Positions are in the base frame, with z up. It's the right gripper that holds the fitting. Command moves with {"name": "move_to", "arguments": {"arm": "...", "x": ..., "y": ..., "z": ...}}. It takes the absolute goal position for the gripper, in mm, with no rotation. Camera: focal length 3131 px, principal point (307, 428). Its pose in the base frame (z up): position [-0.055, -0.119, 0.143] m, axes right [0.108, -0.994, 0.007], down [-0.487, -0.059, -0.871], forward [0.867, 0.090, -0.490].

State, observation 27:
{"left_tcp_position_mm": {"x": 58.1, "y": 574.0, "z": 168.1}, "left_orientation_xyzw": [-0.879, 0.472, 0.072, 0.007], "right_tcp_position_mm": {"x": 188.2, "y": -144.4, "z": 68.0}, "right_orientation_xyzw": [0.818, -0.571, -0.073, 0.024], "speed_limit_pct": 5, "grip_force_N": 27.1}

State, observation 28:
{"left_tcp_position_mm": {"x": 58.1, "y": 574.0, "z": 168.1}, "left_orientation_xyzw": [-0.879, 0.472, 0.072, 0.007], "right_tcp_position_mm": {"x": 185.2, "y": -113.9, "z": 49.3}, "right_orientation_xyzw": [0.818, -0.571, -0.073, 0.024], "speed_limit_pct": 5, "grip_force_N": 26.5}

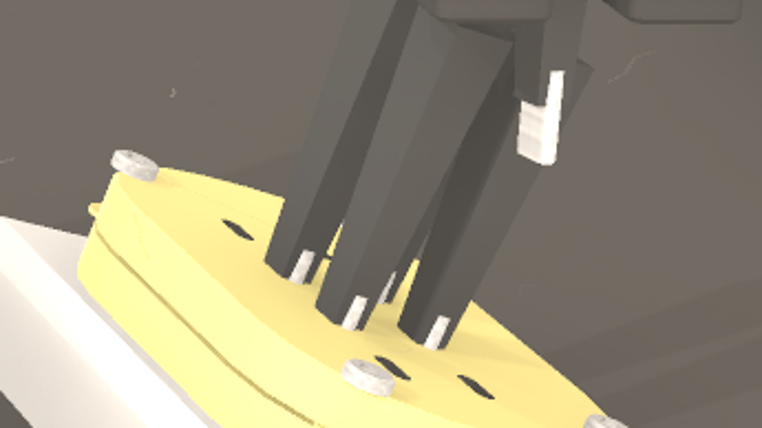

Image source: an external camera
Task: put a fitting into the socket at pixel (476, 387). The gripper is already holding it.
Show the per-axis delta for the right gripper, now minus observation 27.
{"x": -3.0, "y": 30.5, "z": -18.7}
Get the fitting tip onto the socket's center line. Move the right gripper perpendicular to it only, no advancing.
{"name": "move_to", "arguments": {"arm": "right", "x": 184.9, "y": -117.0, "z": 48.2}}
